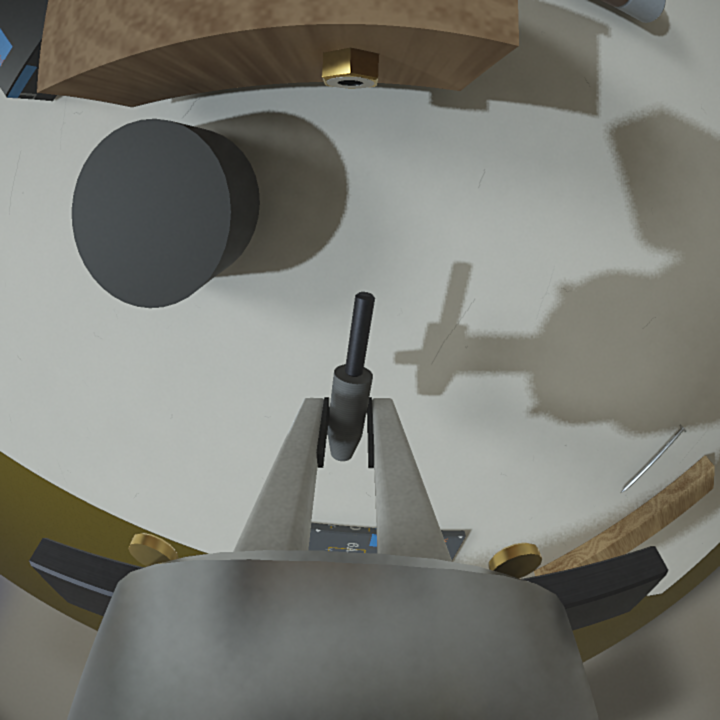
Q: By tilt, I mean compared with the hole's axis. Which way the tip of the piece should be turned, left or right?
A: It should be turned to the left.
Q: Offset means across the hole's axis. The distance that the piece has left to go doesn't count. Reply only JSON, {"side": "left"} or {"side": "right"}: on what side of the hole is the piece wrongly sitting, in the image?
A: {"side": "right"}
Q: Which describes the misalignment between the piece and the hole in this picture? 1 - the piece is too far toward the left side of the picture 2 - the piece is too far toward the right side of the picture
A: 2
